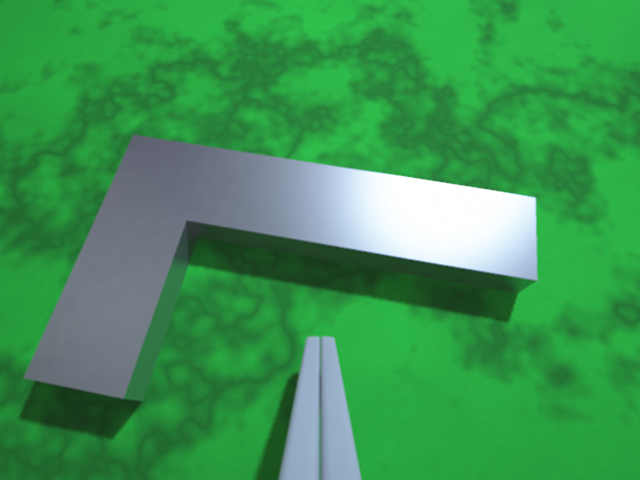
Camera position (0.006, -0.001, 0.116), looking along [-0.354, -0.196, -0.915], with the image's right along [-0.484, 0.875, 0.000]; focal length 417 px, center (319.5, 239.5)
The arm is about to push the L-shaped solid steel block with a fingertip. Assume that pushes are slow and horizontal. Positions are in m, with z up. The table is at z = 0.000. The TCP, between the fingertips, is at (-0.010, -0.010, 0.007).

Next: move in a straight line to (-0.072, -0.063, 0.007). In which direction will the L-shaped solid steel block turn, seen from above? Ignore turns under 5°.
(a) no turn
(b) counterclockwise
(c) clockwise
b

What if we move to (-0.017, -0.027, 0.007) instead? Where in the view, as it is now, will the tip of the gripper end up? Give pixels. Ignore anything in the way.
(275, 292)

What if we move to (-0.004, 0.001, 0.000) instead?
(346, 391)
